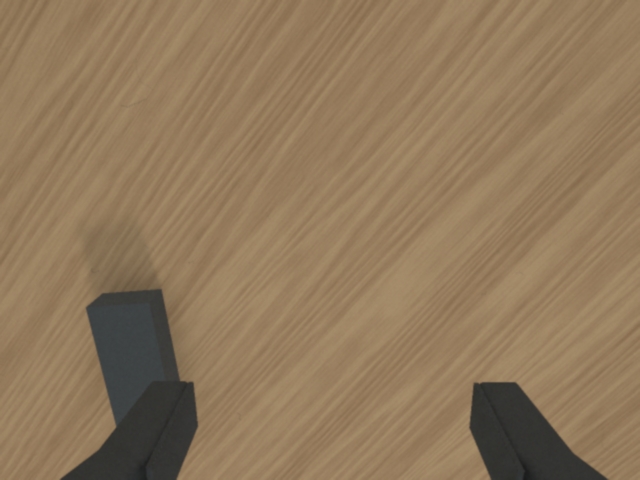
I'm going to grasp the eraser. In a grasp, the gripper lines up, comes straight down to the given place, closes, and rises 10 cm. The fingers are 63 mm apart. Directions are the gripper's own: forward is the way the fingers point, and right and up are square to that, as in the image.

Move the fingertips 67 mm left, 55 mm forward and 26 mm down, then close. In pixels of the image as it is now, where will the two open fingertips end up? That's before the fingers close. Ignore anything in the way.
(62, 369) and (234, 369)

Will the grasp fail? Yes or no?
No

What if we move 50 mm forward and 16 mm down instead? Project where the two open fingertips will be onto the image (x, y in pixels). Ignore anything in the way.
(241, 352) and (424, 353)

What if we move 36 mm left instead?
(44, 402) and (314, 404)

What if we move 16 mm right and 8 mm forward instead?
(271, 382) and (528, 383)

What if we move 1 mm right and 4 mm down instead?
(203, 418) and (475, 420)

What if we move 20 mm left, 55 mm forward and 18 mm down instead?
(186, 348) and (363, 348)

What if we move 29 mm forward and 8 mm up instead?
(221, 316) and (443, 316)
